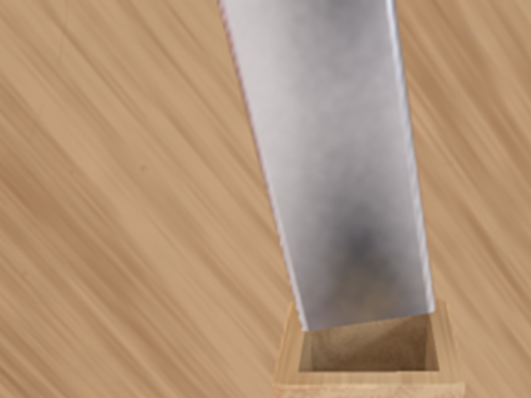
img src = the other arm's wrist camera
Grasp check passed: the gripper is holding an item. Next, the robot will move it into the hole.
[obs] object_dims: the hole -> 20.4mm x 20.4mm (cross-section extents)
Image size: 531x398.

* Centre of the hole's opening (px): (368, 336)
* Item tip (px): (367, 291)
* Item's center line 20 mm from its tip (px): (344, 165)
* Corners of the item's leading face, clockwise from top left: (310, 274), (426, 256), (437, 311), (300, 332)
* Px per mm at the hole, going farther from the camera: 3.2
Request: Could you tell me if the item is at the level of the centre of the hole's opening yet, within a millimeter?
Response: No
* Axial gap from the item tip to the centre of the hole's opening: 6.2 mm
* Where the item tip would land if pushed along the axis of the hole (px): (368, 326)
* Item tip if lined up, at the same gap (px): (368, 301)
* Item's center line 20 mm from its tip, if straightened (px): (367, 163)
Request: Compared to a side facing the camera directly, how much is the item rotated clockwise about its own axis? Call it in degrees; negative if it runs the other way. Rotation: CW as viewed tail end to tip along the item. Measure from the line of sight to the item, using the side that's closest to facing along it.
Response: 4.6
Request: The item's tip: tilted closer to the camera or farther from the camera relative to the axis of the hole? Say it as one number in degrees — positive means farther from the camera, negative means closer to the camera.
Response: 0.2
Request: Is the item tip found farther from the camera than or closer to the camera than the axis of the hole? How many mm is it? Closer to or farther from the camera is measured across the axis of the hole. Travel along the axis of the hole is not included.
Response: 3.3 mm farther
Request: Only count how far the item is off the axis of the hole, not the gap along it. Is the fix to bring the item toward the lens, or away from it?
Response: Toward the lens, 3.3 mm.
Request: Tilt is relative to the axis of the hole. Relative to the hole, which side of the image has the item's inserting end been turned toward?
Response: Right
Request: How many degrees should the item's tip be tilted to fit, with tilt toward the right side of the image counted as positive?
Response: -9.3°
